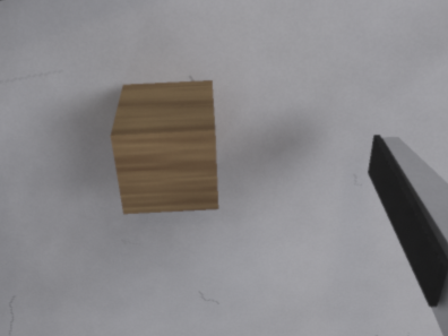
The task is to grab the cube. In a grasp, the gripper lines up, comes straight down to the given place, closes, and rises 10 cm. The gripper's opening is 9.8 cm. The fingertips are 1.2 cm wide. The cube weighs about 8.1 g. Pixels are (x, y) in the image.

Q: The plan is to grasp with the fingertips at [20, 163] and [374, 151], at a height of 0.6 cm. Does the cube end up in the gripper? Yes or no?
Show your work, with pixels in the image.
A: Way in: clear.
The fingers overlap it by 1.8 cm from their tips.
Width at the pads: 2.4 cm
Once gripped, the pads press on it head-on.
Weight: about 8.1 g
Center of mass: [169, 144], 0.9 cm horizontally from the middle of where it's gripped
The pads can hold that.
Answer: Yes
